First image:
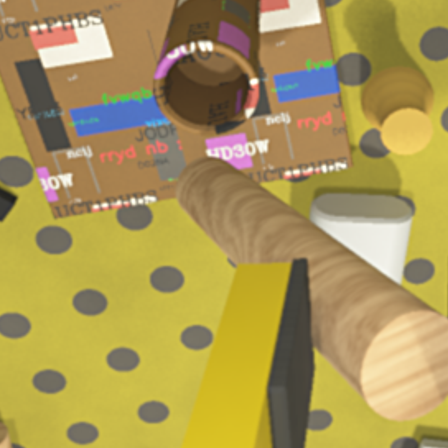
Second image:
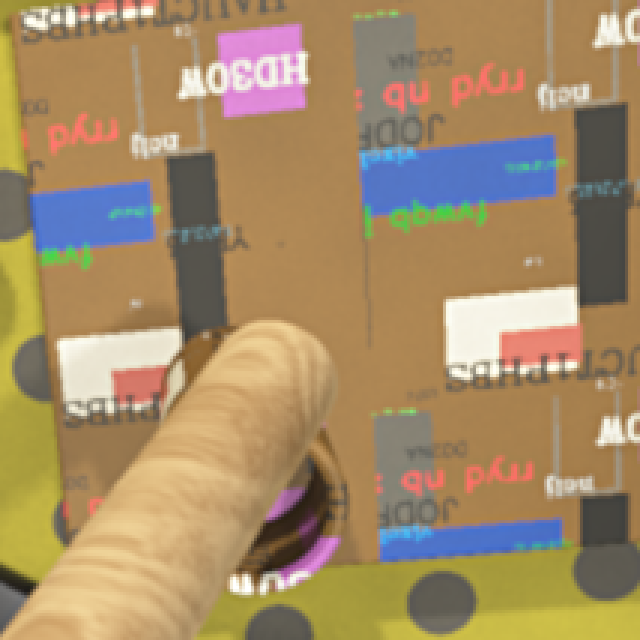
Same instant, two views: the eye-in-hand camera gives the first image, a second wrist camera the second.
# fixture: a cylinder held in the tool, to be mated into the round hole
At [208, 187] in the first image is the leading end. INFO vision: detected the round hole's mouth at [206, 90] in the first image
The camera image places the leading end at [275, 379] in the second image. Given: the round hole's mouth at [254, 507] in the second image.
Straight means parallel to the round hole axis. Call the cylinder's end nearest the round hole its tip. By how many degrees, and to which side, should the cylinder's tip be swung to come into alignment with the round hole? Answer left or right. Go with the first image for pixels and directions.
16 degrees, right
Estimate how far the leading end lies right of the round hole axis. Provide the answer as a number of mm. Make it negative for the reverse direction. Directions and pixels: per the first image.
3.1
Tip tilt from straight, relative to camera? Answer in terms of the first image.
20° away from the camera.
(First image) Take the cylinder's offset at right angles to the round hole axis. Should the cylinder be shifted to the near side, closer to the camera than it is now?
Yes
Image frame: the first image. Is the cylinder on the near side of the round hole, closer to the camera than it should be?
No
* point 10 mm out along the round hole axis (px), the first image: [203, 111]
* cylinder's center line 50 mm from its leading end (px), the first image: [287, 256]
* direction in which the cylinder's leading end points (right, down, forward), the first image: [-0.46, -0.17, 0.87]
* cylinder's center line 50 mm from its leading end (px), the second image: [106, 629]
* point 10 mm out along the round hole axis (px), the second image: [259, 533]
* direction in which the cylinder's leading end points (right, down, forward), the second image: [0.44, -0.51, 0.74]
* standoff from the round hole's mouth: 10.5 mm
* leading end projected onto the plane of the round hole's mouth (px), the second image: [269, 359]
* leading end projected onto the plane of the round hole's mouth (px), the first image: [211, 163]
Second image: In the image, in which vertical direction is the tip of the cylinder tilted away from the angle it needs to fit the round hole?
Up
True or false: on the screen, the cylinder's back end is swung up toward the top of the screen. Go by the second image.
False
